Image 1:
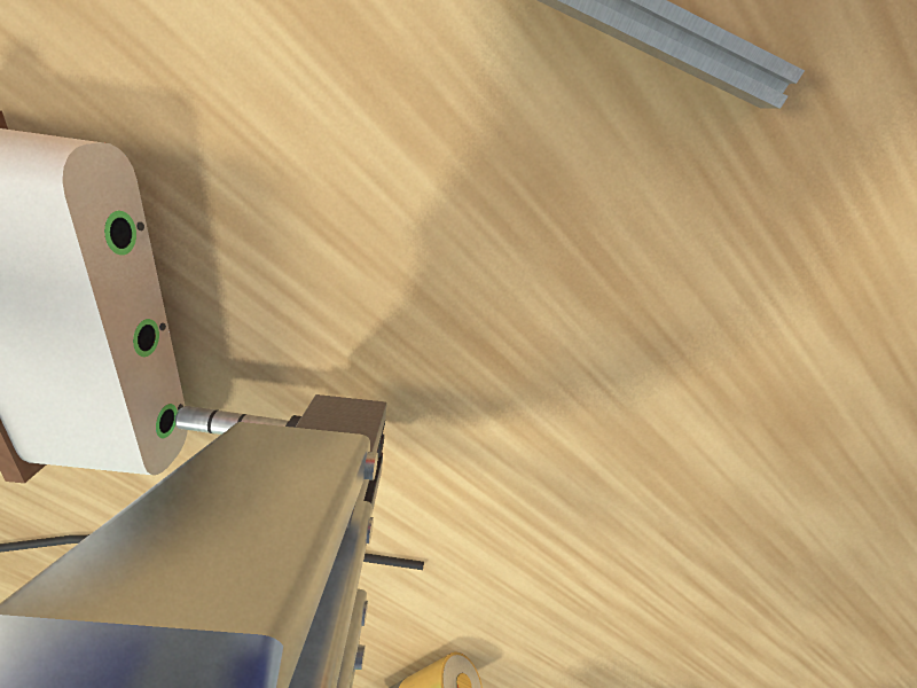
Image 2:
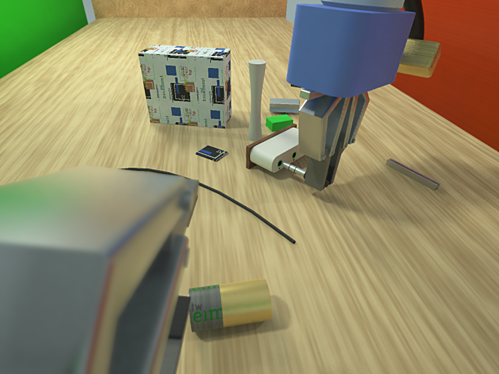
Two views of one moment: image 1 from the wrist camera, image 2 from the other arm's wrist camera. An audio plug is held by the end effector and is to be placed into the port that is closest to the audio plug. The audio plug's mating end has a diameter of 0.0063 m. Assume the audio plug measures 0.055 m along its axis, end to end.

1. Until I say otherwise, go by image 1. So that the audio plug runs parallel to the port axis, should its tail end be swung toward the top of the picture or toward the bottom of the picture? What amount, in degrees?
Up, 2°
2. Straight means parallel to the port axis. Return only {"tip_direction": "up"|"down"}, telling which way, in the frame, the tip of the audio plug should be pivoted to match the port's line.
{"tip_direction": "down"}
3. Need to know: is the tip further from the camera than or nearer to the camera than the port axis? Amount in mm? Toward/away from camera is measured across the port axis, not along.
Nearer, 1.4 mm
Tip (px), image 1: (180, 416)
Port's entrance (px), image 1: (166, 420)
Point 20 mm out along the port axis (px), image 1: (241, 429)
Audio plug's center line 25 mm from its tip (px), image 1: (272, 429)
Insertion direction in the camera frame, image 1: [-0.99, -0.12, -0.05]
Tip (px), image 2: (283, 164)
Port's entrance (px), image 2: (279, 163)
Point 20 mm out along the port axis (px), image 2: (294, 170)
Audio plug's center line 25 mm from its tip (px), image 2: (302, 172)
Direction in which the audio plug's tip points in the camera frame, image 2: [-0.71, -0.40, 0.58]
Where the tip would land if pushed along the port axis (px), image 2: (280, 162)
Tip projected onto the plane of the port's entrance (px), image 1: (165, 415)
